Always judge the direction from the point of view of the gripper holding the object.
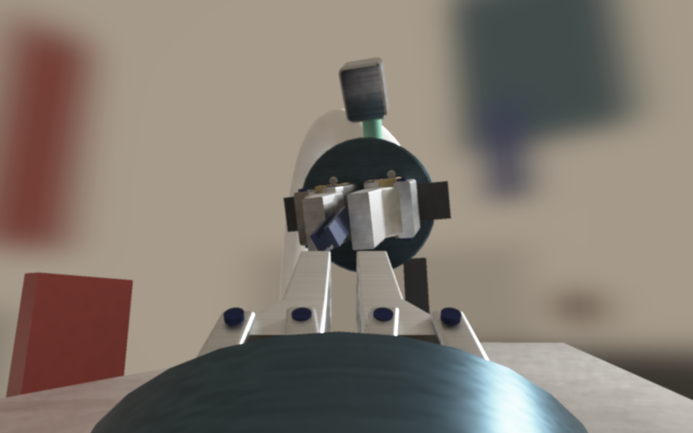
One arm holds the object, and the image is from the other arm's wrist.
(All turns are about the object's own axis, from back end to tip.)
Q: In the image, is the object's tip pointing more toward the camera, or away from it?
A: toward

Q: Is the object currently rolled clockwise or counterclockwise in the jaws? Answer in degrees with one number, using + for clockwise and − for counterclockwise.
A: +21
